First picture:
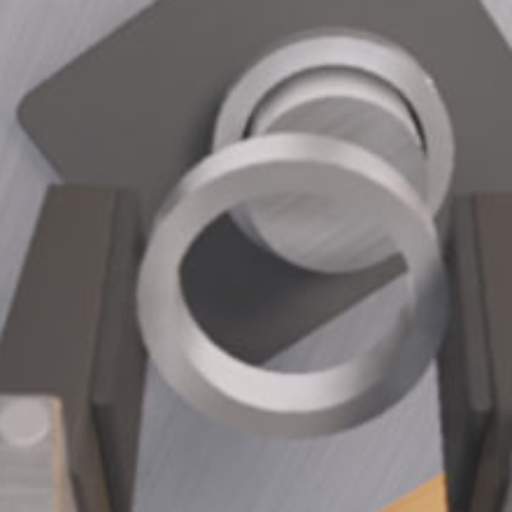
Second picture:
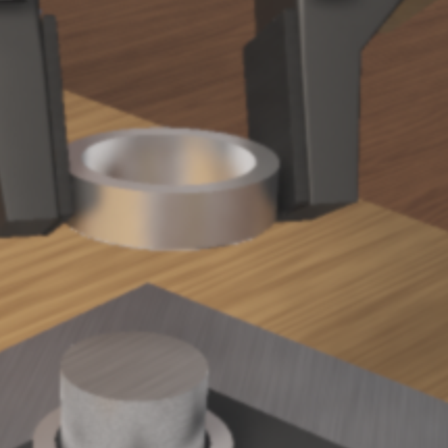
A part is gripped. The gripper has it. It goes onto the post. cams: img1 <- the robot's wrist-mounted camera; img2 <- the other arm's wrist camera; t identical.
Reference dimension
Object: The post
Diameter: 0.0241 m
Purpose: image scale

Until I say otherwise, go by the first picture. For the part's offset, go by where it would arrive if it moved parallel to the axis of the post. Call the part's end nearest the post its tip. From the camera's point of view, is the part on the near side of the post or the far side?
The far side.
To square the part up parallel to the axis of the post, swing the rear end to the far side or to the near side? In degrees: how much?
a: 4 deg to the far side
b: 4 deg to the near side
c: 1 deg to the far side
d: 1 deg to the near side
b
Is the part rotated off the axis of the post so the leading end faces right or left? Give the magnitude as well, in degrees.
Right, 1 deg
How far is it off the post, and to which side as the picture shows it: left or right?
5.9 mm to the left
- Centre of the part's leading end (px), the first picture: [293, 273]
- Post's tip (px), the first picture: [336, 185]
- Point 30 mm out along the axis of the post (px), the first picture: [346, 263]
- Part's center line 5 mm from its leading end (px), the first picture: [293, 291]
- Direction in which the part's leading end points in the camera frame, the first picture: [0.00, -0.41, 0.91]
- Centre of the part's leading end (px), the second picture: [167, 213]
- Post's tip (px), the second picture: [134, 365]
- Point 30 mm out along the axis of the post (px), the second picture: [137, 186]
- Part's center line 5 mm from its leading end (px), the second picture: [168, 181]
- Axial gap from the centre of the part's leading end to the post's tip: 24.0 mm
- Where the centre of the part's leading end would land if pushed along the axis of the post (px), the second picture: [163, 352]
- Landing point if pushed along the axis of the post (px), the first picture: [293, 210]
